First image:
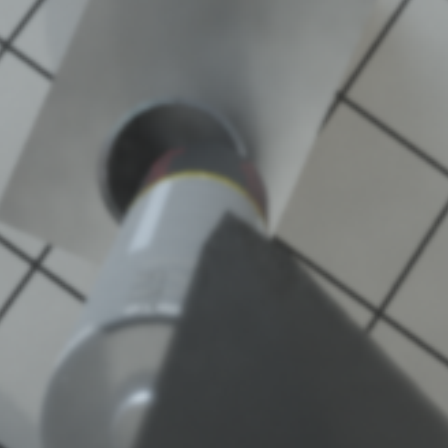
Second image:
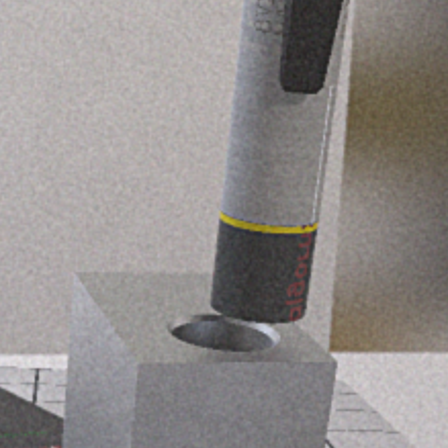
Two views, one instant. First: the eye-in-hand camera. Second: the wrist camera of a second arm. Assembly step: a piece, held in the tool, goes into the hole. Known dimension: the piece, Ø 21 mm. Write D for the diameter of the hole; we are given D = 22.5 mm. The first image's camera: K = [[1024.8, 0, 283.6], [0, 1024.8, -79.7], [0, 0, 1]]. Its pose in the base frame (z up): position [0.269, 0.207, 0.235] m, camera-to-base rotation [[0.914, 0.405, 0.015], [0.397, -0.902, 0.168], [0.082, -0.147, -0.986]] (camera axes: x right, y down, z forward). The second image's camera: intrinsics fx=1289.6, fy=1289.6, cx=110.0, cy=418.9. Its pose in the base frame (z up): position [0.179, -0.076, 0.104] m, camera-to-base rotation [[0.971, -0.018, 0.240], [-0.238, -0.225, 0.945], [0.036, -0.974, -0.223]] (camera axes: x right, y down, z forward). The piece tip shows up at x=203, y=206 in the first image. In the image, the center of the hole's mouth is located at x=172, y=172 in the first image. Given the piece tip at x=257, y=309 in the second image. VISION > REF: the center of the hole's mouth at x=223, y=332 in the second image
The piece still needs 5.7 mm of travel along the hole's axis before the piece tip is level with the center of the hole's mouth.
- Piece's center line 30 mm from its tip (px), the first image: x=188, y=273
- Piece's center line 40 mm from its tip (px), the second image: x=280, y=125

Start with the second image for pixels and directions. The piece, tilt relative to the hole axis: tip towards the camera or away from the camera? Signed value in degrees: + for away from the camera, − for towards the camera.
0

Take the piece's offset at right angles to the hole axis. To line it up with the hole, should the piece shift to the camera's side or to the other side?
the camera's side

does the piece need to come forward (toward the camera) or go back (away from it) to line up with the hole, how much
forward, 0.9 mm
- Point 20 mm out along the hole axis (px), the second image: x=233, y=243
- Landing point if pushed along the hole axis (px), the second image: x=254, y=334
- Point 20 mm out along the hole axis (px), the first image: x=159, y=207
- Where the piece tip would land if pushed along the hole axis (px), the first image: x=205, y=196
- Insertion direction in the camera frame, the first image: [-0.01, -0.01, 1.00]
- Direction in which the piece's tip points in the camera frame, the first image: [-0.01, -0.01, 1.00]

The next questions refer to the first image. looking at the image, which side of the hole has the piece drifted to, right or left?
right

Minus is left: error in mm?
6.4 mm
